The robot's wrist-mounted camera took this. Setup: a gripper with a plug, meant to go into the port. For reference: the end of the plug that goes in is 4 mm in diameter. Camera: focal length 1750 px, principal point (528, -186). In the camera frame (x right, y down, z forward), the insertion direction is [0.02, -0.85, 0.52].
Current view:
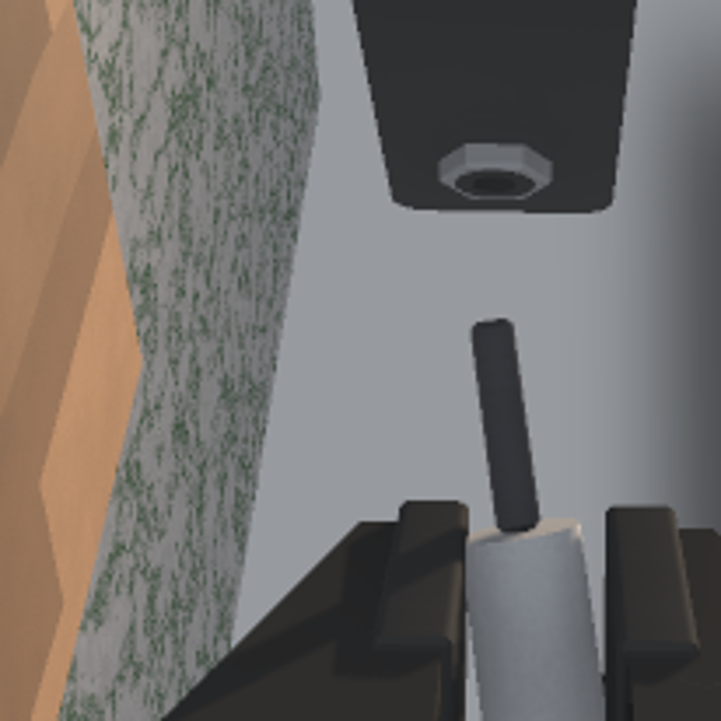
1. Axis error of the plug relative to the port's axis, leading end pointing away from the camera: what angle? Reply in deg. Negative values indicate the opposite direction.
-17
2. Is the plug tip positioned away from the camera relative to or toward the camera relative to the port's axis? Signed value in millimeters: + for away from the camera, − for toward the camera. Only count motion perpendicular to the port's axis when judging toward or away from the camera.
3.3
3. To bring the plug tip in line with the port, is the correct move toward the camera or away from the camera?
toward
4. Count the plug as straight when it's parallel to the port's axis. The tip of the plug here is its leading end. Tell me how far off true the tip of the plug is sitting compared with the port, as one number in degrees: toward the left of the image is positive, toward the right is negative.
10°
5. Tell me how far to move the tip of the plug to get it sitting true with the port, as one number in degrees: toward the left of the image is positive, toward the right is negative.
-10°
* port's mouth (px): (495, 184)
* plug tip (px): (490, 320)
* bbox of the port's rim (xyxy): [471, 176, 518, 192]
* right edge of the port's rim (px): (518, 184)
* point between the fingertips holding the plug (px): (535, 613)
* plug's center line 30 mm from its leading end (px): (539, 677)
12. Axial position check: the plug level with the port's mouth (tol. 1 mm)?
no
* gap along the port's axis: 11.6 mm
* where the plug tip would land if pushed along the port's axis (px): (494, 196)
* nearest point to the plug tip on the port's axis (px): (491, 310)
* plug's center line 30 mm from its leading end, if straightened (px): (478, 688)
